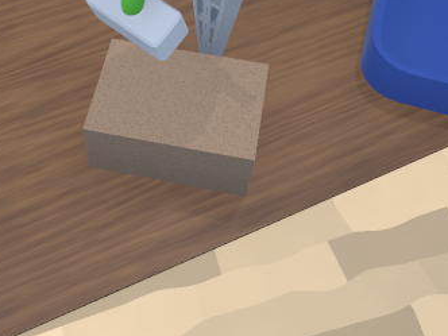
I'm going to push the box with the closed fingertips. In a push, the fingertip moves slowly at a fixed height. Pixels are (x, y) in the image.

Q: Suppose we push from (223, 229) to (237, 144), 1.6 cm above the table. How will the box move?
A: It slides, and turns counterclockwise by about 30° (seen from above).
